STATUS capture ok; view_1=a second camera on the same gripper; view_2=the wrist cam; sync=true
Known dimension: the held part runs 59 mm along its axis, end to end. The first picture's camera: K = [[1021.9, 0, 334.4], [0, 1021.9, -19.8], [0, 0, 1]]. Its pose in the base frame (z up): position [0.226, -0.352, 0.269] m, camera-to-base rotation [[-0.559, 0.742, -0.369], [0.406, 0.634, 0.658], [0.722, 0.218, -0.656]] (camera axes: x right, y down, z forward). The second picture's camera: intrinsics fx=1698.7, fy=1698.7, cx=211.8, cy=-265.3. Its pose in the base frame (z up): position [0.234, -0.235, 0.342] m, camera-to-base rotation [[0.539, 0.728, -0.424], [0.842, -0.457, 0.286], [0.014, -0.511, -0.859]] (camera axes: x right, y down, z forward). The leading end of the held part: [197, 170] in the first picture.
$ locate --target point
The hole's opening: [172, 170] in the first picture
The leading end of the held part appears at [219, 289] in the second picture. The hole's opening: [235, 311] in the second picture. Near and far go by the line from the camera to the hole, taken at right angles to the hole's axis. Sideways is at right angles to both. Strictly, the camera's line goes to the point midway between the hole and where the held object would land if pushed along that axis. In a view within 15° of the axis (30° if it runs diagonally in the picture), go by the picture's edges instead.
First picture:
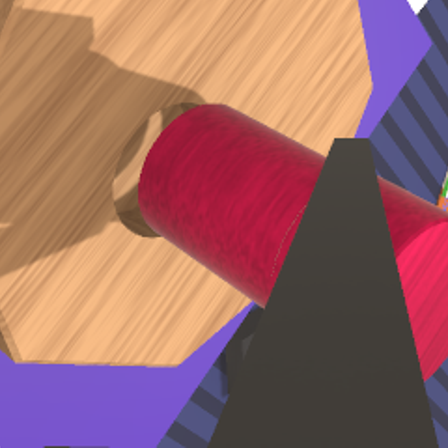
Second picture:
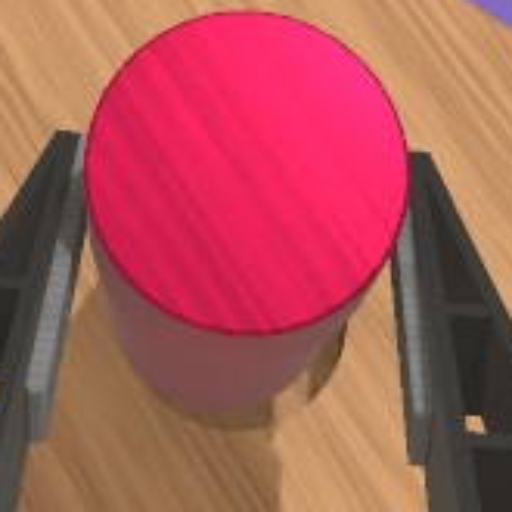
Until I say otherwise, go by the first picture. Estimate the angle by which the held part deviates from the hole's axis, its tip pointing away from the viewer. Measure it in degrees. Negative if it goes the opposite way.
0
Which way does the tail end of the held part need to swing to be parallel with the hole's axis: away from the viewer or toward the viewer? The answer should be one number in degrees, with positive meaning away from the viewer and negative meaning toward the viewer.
0
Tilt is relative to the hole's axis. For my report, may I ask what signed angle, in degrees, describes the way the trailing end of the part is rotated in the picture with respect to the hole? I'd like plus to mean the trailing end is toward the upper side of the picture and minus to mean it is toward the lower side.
-2°
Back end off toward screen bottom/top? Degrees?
Toward screen bottom, 2°
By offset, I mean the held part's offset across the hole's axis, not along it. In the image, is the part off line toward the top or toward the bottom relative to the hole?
Toward the top
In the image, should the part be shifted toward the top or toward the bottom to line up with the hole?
Toward the bottom
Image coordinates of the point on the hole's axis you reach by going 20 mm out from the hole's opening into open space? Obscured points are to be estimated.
[236, 205]
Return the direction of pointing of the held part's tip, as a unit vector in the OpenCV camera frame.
[-0.70, -0.25, 0.67]
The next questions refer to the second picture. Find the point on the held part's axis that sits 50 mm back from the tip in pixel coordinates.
[242, 189]
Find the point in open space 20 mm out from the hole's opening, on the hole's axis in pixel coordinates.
[240, 274]
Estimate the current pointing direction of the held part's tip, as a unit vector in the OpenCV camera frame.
[-0.04, 0.48, 0.87]
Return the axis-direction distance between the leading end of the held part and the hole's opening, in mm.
7.1 mm
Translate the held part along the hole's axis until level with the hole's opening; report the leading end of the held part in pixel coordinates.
[218, 302]
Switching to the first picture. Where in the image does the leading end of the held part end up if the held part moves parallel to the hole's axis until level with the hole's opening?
[175, 158]
